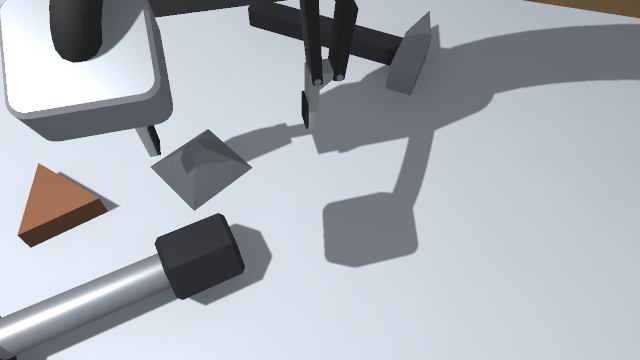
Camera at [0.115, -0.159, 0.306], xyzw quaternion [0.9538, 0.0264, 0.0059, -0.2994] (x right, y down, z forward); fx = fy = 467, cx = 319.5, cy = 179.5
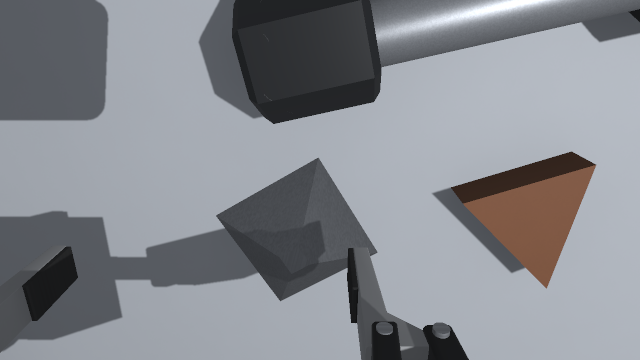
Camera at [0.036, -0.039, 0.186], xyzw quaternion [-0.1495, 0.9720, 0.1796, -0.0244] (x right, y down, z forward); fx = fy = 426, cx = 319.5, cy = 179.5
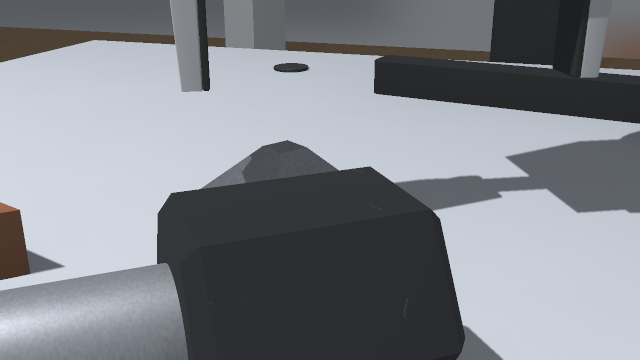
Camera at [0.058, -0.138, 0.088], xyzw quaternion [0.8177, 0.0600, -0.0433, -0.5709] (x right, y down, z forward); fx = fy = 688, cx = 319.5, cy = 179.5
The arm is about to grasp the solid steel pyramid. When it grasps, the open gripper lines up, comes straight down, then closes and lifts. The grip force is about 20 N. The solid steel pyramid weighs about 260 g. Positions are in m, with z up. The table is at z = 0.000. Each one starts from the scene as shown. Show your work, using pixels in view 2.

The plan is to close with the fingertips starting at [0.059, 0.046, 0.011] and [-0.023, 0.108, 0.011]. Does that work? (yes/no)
Open fingertips: [215, 193] and [345, 343]
Their height above the table: 0.011 m
Way in: clear.
The fingers overlap it by 0.012 m from their tips.
They meet a corner or a slope.
That's too steep for friction to hold.
Answer: no

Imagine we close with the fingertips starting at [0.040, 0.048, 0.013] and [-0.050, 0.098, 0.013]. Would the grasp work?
Open fingertips: [255, 212] and [403, 344]
Their height above the table: 0.013 m
Way in: clear.
The fingers overlap it by 0.012 m from their tips.
They meet a corner or a slope.
That's too steep for friction to hold.
Answer: No
